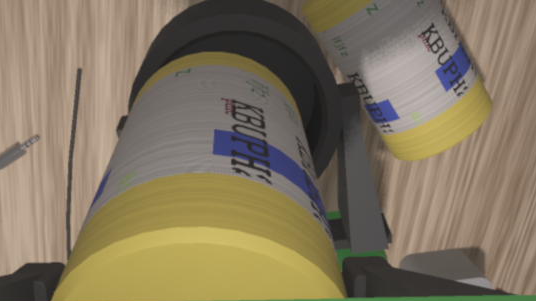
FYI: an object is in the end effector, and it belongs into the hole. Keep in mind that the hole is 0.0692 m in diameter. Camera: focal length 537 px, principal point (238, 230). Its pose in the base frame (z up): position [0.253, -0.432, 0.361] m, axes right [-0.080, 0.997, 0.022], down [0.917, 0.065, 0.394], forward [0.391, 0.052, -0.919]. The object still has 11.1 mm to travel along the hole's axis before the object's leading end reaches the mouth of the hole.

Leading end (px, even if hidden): (215, 136)
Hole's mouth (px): (235, 126)
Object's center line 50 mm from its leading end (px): (211, 206)
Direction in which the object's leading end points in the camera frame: [-0.01, -0.56, 0.83]
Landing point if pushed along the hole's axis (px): (216, 125)
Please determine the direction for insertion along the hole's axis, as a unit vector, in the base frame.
[-0.19, 0.00, -0.98]
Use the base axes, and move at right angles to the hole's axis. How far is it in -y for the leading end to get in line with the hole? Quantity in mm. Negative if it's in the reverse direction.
-7.4
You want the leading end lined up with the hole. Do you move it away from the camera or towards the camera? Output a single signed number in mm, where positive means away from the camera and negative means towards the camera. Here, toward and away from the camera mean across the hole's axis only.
+0.2
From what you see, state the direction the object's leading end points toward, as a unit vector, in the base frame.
[-0.19, 0.00, -0.98]
